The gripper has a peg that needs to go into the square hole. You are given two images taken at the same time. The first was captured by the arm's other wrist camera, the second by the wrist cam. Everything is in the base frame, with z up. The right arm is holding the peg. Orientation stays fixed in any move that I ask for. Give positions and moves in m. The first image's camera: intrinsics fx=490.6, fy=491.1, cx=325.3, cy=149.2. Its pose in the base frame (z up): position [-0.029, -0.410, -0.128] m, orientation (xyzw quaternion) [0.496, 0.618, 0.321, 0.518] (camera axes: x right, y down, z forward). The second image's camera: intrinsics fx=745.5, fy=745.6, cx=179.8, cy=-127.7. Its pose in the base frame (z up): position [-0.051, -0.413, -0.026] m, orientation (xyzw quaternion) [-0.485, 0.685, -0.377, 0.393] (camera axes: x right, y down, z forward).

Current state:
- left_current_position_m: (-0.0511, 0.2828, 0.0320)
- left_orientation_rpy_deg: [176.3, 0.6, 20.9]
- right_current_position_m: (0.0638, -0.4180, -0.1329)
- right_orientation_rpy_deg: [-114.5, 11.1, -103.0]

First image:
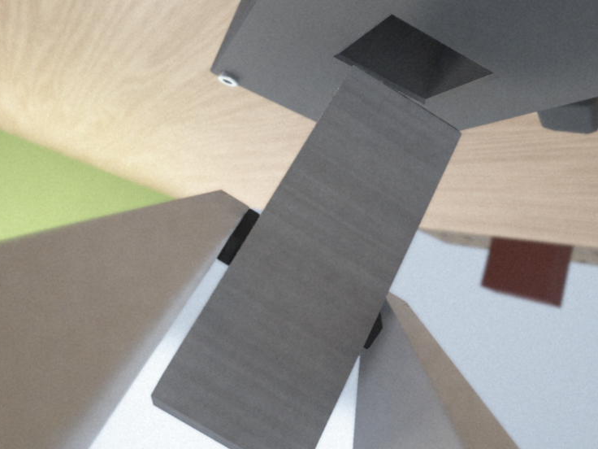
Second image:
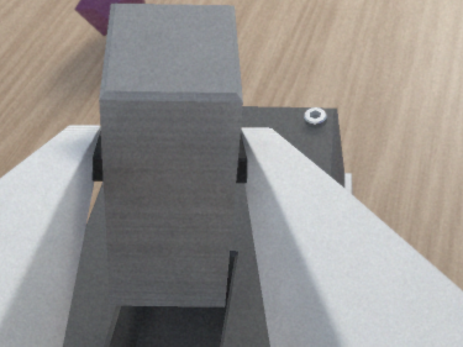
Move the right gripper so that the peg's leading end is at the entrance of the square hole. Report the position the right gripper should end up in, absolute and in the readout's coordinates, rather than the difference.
(0.0628, -0.4168, -0.1448)
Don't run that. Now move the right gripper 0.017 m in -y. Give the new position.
(0.0638, -0.4350, -0.1329)
